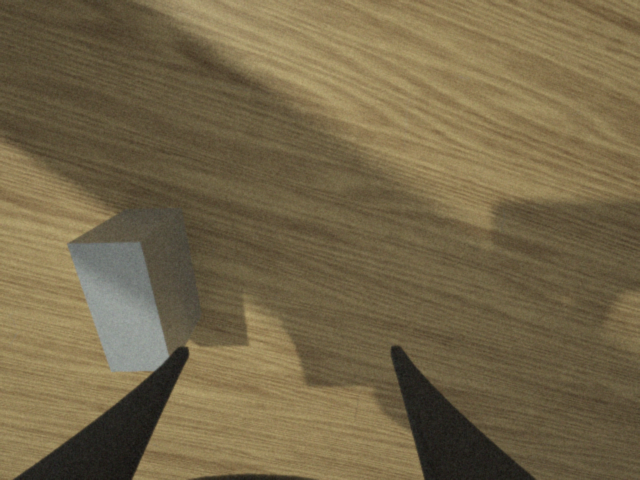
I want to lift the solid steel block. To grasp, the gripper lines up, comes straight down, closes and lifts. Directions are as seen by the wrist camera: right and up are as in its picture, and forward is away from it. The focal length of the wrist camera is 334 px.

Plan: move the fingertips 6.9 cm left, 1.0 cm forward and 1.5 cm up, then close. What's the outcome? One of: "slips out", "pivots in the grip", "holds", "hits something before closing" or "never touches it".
holds

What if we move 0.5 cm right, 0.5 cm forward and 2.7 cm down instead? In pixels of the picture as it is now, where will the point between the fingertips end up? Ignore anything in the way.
(303, 414)

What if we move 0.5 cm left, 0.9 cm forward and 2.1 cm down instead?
(280, 392)

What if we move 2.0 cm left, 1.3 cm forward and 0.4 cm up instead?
(246, 330)

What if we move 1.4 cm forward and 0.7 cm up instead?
(293, 322)
